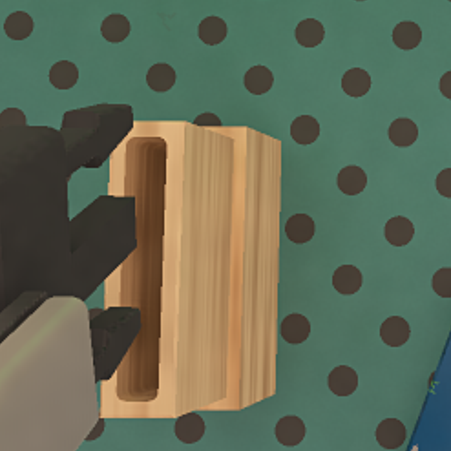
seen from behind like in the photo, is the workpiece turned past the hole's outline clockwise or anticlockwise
clockwise

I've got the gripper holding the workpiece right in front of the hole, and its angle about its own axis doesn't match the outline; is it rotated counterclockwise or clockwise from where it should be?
It's rotated 3° clockwise from where it should be.

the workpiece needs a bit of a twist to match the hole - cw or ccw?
ccw

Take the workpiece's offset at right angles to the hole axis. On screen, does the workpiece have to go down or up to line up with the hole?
Down

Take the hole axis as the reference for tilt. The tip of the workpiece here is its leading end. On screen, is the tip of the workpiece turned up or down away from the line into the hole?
up
